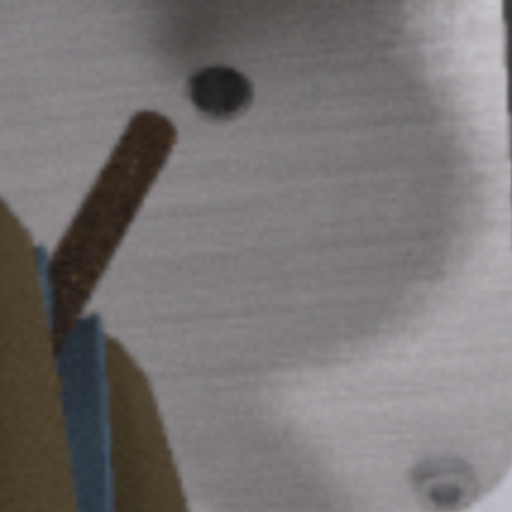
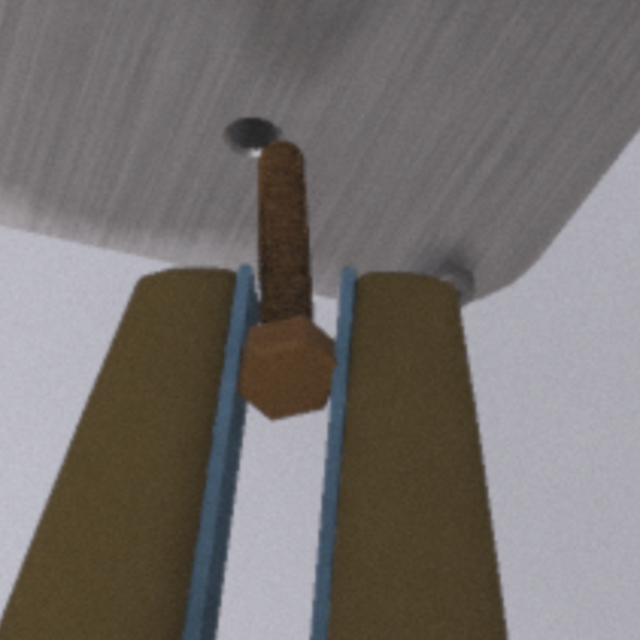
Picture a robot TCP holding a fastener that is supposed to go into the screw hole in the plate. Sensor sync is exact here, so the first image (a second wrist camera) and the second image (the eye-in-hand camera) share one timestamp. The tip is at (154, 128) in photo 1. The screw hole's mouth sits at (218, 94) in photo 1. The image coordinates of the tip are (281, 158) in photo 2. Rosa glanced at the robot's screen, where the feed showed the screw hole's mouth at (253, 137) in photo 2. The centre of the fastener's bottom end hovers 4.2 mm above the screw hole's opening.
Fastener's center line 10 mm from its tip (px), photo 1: (86, 247)
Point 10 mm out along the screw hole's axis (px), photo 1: (219, 207)
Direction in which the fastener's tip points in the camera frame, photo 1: [0.40, -0.62, 0.67]
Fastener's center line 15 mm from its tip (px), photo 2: (286, 303)
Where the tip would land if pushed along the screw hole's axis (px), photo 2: (286, 110)
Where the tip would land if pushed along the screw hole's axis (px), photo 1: (156, 83)
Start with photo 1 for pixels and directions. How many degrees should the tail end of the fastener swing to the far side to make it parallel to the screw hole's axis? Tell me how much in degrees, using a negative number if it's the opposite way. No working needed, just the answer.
-3
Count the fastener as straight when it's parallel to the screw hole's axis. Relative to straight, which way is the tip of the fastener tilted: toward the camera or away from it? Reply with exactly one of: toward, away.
toward
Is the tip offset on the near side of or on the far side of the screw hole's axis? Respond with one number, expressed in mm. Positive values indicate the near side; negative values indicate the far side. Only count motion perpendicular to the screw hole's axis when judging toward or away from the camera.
+0.7
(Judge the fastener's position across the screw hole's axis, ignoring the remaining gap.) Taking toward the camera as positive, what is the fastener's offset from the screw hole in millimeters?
0.7 mm
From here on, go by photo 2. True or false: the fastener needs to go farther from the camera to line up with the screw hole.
True
